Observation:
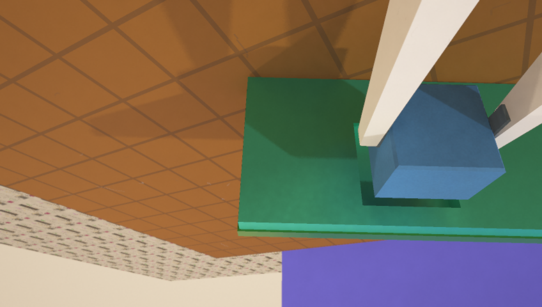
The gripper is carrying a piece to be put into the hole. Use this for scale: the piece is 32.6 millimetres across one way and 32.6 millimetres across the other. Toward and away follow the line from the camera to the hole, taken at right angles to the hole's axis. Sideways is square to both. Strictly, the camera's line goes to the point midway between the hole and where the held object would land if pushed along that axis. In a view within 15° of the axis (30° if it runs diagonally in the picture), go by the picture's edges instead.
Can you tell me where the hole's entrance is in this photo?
(403, 162)
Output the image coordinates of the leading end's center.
(412, 158)
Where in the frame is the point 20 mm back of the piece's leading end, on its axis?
(435, 129)
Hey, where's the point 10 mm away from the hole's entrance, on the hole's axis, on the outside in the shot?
(412, 150)
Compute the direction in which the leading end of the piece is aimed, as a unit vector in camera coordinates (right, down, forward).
[-0.02, 0.48, 0.88]
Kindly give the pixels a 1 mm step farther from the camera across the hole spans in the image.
2.1
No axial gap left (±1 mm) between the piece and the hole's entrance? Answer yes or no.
no
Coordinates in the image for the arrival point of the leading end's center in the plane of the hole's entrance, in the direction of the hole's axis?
(401, 172)
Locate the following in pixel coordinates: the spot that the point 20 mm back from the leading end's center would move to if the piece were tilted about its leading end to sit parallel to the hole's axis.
(435, 129)
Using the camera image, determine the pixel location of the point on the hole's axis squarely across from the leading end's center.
(414, 148)
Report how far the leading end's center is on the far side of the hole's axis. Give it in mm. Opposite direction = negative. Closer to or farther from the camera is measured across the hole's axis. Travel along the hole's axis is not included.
-4.3
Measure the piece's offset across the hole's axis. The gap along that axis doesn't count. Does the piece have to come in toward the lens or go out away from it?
out
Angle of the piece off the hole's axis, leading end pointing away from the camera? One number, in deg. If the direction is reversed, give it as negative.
0
